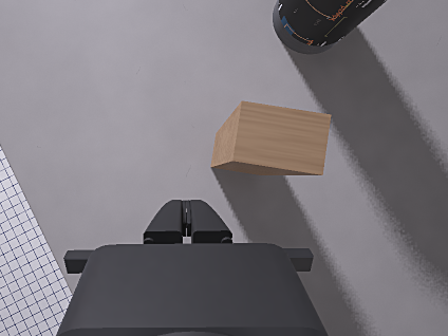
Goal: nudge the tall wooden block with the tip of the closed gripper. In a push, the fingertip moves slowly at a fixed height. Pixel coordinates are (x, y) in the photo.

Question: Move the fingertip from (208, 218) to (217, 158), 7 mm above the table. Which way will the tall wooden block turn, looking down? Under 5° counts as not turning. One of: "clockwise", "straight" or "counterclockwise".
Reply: clockwise
